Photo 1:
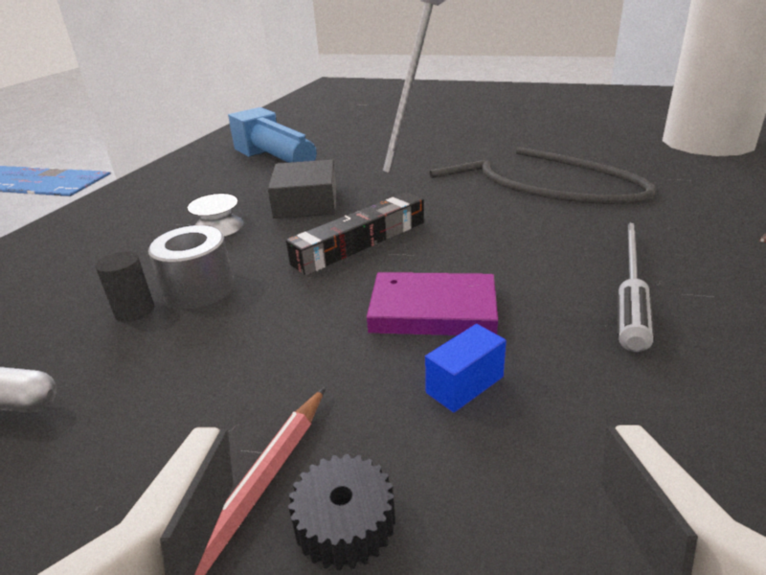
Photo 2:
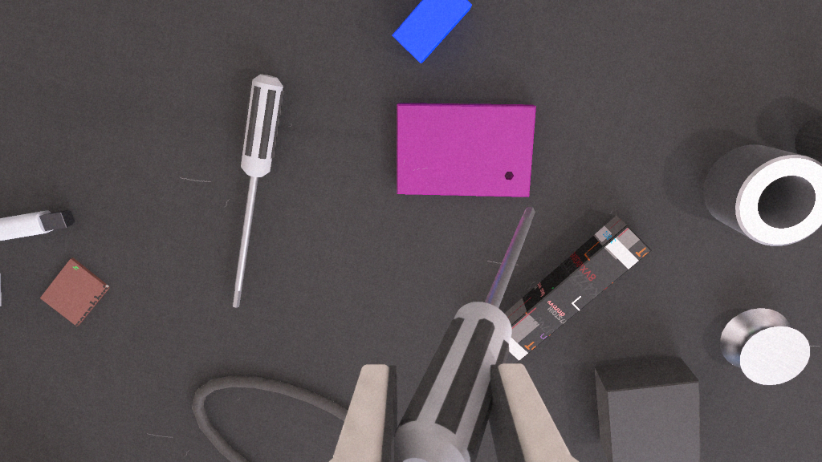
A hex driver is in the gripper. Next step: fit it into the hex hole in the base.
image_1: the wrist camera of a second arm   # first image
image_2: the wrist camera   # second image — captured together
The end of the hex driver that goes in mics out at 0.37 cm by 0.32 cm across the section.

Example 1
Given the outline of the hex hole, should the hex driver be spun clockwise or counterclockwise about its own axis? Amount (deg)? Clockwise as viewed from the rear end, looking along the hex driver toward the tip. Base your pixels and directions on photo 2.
Hard to tell from this view: probably between 8° clockwise and 22° counterclockwise. A closer look or another angle would help.
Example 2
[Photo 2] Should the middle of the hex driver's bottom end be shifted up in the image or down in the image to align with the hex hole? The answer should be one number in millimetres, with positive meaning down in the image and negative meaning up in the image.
0
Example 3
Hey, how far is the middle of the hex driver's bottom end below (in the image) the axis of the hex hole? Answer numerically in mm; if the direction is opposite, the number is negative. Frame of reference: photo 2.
0
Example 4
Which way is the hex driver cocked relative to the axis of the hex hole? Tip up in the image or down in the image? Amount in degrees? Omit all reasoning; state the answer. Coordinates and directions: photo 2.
Up, 7°
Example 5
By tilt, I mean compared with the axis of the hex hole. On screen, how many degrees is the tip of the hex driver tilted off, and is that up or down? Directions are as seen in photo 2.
7°, up
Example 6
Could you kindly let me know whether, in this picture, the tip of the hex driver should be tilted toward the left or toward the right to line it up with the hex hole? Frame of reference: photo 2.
The tip should be tilted toward the left.
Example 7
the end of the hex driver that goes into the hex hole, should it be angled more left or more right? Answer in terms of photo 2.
left
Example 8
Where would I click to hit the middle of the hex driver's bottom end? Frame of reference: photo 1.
[386, 171]
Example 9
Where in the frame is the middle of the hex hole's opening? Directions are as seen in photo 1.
[393, 281]
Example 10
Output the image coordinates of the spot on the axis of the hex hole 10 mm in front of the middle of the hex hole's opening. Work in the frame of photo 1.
[392, 265]
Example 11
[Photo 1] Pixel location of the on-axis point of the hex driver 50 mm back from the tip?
[415, 57]
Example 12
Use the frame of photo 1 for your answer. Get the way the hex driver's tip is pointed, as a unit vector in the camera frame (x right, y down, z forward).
[-0.24, 0.86, 0.44]
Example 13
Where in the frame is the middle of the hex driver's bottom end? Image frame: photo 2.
[530, 211]
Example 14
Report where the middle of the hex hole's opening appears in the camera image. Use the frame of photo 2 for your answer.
[509, 175]
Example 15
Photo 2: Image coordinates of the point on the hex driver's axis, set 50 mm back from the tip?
[502, 278]
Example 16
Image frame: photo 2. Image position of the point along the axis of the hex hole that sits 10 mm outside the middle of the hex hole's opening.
[511, 180]
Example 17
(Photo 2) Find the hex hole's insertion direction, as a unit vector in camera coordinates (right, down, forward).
[0.06, -0.30, 0.95]
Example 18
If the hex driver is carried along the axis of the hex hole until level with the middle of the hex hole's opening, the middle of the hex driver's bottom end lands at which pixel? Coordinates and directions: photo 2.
[510, 176]
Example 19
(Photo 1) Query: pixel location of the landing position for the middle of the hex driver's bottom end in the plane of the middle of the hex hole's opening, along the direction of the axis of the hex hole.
[392, 281]
